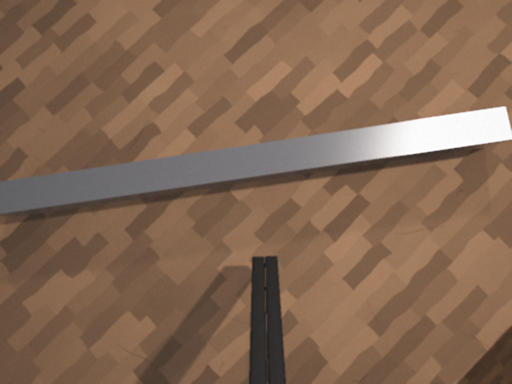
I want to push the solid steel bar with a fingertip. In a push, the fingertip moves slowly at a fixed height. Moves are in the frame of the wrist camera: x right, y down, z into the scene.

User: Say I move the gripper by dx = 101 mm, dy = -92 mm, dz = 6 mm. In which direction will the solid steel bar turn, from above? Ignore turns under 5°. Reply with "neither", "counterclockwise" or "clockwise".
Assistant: counterclockwise

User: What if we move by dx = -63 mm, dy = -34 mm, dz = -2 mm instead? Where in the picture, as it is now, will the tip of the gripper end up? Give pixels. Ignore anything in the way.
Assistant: [136, 193]

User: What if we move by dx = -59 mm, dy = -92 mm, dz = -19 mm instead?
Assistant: [129, 60]
